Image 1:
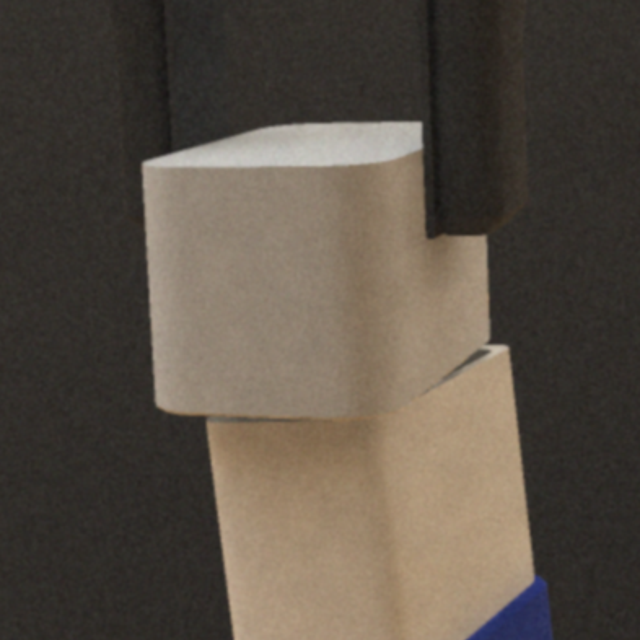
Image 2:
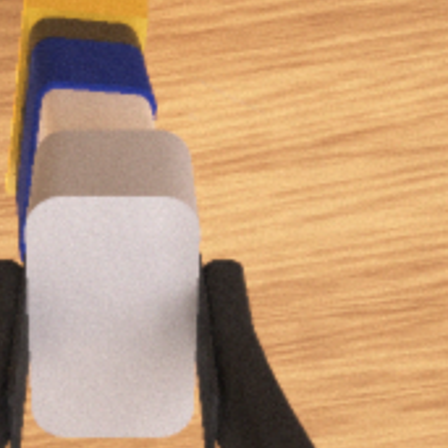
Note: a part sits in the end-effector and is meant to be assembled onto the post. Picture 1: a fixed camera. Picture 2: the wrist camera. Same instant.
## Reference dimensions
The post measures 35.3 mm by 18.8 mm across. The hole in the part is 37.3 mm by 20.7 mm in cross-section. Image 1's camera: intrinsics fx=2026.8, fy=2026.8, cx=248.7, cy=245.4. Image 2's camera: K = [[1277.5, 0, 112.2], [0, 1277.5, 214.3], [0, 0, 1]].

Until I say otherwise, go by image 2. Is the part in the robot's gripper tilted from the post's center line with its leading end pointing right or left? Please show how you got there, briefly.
Leading end at (112, 245)
20 mm back along its center line: (112, 313)
If it were straight, that would be at (124, 314)
The difference has a component of 11.3 px left
At about 6.93 px/mm, that's 11.3 / 6.93 = 1.6 mm
Its back end leans asin(1.6 / 20) = 5° that way, so its leading end points right
=> Right
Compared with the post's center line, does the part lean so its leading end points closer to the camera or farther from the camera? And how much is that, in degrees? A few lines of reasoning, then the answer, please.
If it were straight, the part would be seen about 30° from end-on
It's seen about 29° from end-on
Its back end leans 30 - 29 = 1° closer to the camera, so its leading end points farther from the camera
=> Farther, 1°
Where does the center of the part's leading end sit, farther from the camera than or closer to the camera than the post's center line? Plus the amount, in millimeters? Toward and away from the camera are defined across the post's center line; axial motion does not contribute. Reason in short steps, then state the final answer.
Image 2: leading end at (112, 245), post at (96, 254)
Image 1: leading end at (332, 371), post at (364, 381)
Let g be the gap along the axis, d the offset away from image 2's camera, and s the offset to the right in image 2
s ≈ 2.7 mm
In image 2 it looks -0.9 mm out along the axis: 0.5 g + 0.86 d - 0.01 s = -0.9
In image 1 it looks 1.4 mm out along the axis: 0.98 g + 0.17 d + 0.03 s = 1.4
Solving: g = 1.7 mm, d = -2.0 mm
=> Closer, 2.0 mm
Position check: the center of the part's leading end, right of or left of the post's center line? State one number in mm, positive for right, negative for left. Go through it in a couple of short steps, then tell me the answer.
Leading end at (112, 245), post at (96, 254)
Gap along the axis ≈ 1.7 mm
Pushed straight on, it lands at (111, 240)
Its miss has a component of 17.0 px right
Scale that way ≈ 6.27 px/mm
Offset = 17.0 / 6.27 = 2.7 mm
=> 2.7
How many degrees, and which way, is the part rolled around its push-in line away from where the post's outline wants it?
7° counterclockwise.
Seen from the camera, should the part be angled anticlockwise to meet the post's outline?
No
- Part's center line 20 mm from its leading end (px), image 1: (323, 169)
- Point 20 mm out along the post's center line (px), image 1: (340, 181)
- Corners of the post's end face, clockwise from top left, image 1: (195, 423), (354, 350), (516, 343), (376, 419)
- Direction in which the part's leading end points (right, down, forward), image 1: [0.05, 0.99, 0.14]
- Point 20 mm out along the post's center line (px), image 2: (106, 322)
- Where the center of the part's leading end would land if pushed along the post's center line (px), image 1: (334, 387)
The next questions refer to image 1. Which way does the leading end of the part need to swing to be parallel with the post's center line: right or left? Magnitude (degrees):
Right, 4°
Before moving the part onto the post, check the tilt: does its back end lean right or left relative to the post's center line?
Right
